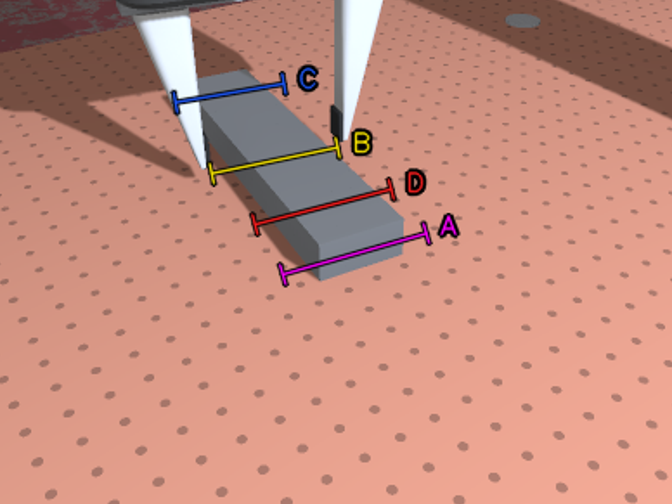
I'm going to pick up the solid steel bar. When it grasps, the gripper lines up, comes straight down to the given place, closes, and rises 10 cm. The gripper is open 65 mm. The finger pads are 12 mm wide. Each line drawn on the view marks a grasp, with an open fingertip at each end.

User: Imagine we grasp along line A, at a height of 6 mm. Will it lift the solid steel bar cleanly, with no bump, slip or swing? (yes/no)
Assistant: no
